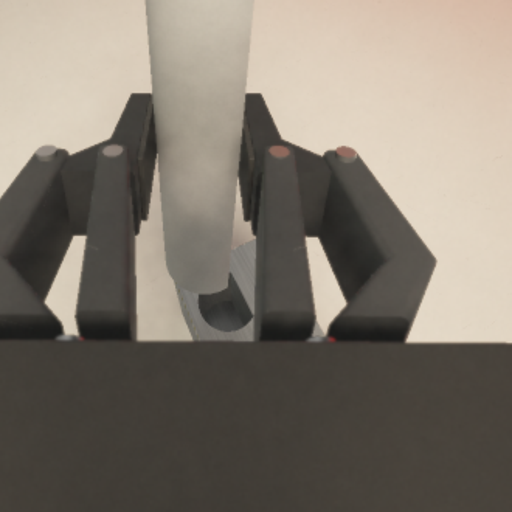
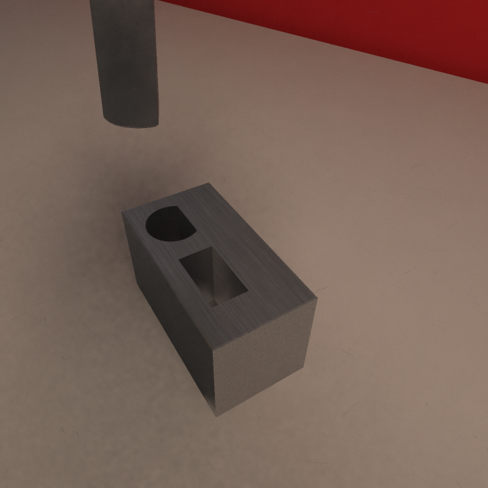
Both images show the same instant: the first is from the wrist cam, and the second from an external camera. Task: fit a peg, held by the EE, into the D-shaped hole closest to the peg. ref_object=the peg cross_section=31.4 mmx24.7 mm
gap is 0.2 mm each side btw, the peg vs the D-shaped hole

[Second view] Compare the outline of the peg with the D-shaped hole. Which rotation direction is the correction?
Counterclockwise
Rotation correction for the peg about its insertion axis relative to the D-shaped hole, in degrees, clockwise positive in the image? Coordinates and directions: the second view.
-23.9
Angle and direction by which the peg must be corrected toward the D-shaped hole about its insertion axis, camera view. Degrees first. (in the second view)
23.9° counterclockwise
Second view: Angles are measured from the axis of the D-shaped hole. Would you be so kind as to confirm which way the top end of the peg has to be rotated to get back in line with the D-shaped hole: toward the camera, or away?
Toward
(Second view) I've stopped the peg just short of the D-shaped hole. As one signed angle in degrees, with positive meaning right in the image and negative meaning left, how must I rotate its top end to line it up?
-4.2°
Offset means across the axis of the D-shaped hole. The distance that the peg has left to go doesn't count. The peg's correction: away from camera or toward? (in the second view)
Away from the camera.
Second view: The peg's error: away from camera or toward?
Toward the camera.
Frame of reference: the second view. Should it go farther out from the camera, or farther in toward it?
Farther out from the camera, 7.2 mm.
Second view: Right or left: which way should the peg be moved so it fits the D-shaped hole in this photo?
right
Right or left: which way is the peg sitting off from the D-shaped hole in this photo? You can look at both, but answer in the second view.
left
